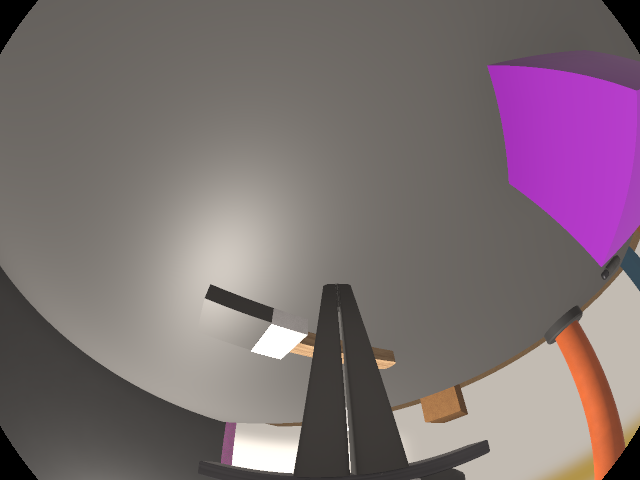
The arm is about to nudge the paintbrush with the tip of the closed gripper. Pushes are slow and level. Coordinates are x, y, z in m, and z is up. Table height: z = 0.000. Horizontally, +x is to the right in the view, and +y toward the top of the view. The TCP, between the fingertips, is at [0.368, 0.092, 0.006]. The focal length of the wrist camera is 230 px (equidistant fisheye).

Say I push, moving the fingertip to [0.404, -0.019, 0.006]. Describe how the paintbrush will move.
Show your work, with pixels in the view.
The push goes from [336, 286] to [368, 361].
In the view, it goes mostly down.
The center of mass is at [290, 340].
The push's line passes right of the center of mass.
Pushing down, right of the center of mass, turns it clockwise.
Answer: It slides, and turns clockwise by about 10° (seen from above).
